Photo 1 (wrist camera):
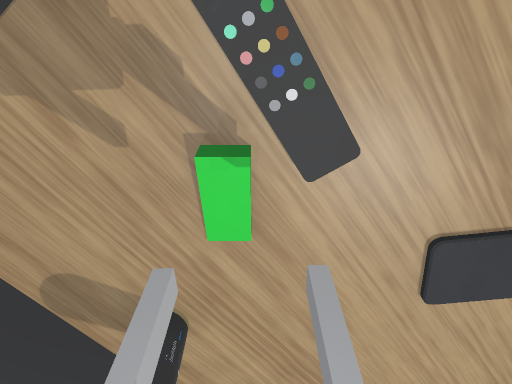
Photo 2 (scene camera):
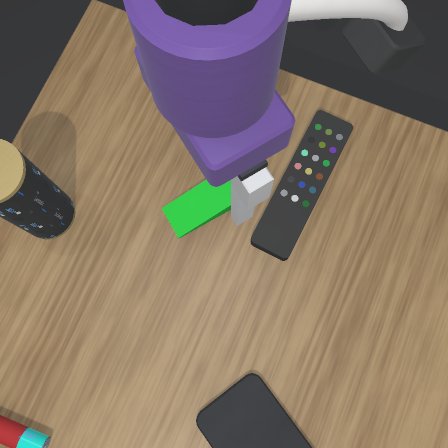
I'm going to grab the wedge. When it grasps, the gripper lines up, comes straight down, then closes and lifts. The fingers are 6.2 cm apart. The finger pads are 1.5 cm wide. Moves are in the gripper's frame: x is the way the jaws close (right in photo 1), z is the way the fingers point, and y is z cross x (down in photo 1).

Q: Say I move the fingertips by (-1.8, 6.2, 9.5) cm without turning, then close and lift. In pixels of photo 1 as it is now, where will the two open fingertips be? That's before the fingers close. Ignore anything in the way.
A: (191, 254) and (265, 253)

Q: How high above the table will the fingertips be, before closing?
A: 0.6 cm

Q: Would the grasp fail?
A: Yes.

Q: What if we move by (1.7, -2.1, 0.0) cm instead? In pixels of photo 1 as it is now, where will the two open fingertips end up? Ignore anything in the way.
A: (207, 243) and (348, 240)

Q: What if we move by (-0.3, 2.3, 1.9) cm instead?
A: (184, 286) and (294, 284)

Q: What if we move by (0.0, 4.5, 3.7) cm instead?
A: (199, 291) and (295, 289)

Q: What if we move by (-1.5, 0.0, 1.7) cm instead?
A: (155, 257) and (273, 254)

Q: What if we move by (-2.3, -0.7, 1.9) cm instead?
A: (138, 244) and (258, 242)

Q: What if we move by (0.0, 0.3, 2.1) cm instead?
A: (185, 256) and (300, 254)

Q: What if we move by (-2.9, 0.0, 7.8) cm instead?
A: (159, 200) and (248, 198)

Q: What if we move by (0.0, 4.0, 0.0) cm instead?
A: (187, 336) and (303, 334)
